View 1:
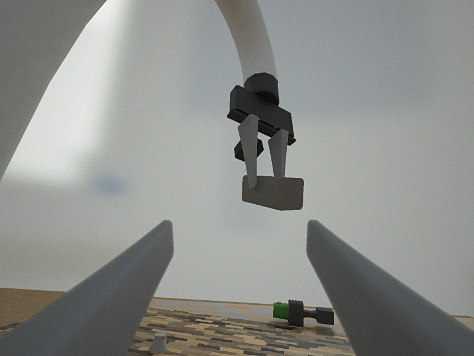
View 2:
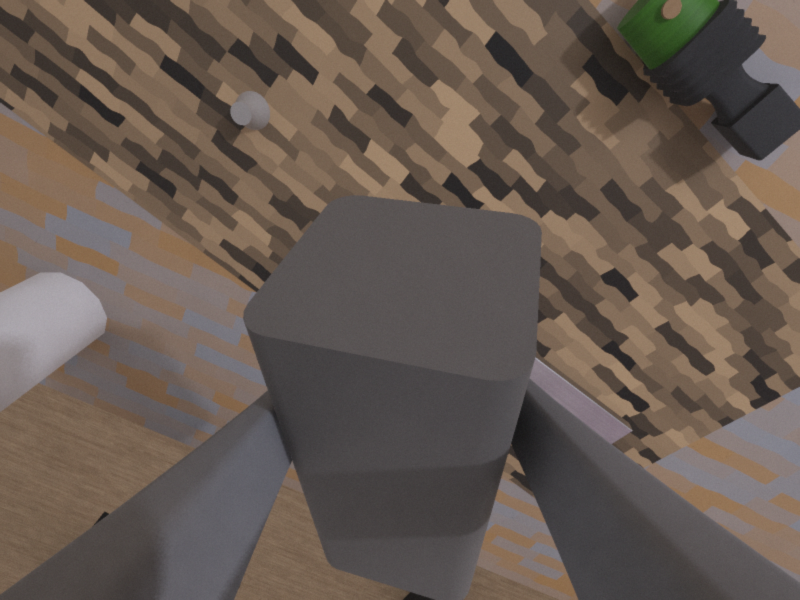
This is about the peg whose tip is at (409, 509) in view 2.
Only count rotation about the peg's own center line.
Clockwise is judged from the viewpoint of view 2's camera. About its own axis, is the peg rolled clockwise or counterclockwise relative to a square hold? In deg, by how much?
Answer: Clockwise, 14.9 deg
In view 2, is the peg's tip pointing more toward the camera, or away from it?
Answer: Away
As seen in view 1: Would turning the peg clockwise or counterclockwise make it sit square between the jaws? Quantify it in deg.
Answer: Clockwise, 14.9 deg
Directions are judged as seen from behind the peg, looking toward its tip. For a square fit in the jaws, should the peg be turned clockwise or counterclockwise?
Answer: Counterclockwise
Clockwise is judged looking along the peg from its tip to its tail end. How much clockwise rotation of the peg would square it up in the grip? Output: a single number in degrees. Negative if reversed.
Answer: 14.9
